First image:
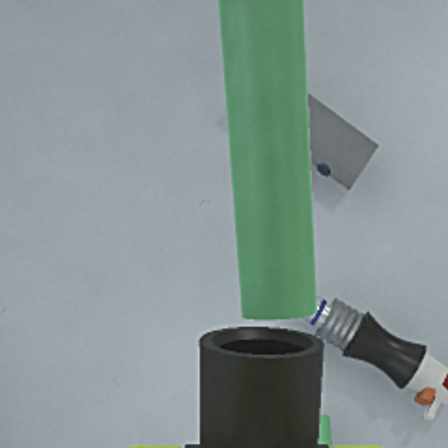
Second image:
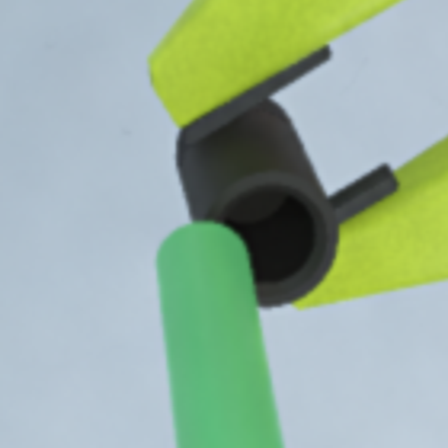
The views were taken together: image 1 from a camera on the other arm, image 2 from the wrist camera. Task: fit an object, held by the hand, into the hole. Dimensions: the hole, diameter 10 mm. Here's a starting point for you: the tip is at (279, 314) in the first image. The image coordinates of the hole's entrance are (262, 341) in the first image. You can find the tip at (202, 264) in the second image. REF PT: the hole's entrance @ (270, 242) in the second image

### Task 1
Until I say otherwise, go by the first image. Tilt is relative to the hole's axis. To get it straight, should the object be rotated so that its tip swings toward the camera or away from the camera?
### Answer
Away from the camera
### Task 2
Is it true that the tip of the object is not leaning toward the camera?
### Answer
No
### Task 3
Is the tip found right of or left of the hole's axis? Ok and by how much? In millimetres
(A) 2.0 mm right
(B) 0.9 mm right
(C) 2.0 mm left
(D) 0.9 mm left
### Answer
A
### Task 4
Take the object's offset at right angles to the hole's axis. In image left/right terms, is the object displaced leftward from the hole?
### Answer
No
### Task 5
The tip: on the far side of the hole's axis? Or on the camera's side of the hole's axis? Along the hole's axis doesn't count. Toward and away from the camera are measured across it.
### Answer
Far side
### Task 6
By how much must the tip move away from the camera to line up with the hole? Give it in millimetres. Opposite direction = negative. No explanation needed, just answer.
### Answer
-7.1
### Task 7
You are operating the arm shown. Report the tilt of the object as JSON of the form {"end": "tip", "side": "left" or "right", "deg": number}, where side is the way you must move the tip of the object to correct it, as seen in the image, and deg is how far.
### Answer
{"end": "tip", "side": "left", "deg": 5.5}
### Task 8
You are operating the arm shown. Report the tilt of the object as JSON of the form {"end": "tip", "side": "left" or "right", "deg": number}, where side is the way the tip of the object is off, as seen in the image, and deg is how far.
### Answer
{"end": "tip", "side": "right", "deg": 5.5}
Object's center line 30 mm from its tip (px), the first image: (263, 44)
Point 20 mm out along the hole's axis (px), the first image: (267, 156)
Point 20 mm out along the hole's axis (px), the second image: (304, 335)
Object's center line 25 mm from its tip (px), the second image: (225, 419)
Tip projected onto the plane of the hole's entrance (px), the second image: (200, 257)
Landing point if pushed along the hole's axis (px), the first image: (279, 327)
